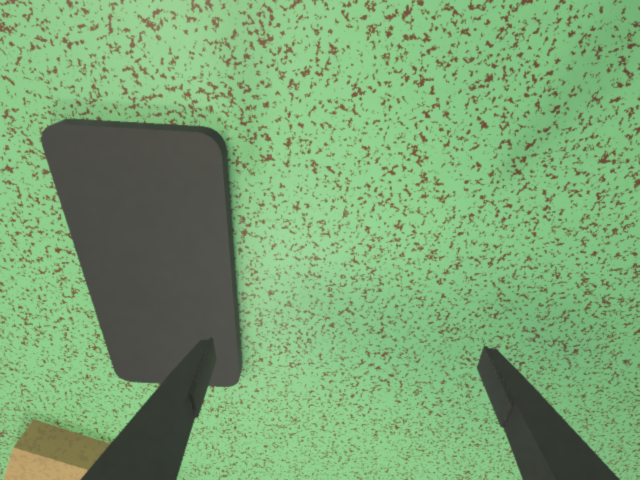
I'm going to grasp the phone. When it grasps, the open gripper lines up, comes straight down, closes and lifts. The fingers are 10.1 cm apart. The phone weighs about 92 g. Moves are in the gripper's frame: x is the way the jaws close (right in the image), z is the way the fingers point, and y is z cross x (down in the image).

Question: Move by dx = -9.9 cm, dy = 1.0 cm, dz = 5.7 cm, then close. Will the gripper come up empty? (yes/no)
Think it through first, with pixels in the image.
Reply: Open fingertips: (57, 274) and (249, 280)
Their height above the table: 0.6 cm
Way in: clear.
The fingers overlap it by 0.3 cm from their tips.
Width at the pads: 7.6 cm
Once gripped, the pads press on it head-on.
Weight: about 92 g
Center of mass: (161, 276), 0.1 cm horizontally from the middle of where it's gripped
The pads can hold that.
Answer: no

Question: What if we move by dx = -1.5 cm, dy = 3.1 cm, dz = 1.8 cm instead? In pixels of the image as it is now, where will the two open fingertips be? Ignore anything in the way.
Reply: (200, 366) and (418, 372)

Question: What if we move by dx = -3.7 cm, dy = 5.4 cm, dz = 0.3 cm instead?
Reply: (150, 425) and (369, 432)

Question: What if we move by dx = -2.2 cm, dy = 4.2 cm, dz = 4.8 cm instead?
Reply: (205, 336) and (391, 341)

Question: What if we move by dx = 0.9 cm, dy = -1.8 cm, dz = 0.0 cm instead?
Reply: (233, 314) and (515, 322)
